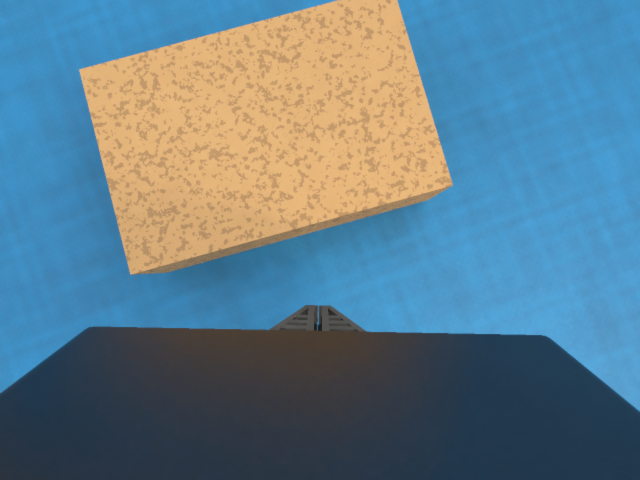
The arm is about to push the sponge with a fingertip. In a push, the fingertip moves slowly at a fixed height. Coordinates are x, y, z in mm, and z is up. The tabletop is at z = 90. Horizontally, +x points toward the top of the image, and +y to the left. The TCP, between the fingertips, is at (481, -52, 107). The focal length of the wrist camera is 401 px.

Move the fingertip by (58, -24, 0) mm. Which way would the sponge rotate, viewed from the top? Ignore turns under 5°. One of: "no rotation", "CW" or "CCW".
CCW

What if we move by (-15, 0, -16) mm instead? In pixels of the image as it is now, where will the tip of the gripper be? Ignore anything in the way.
(317, 347)

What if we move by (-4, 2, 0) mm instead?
(313, 326)

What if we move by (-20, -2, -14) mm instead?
(323, 362)

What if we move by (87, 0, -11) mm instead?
(318, 87)
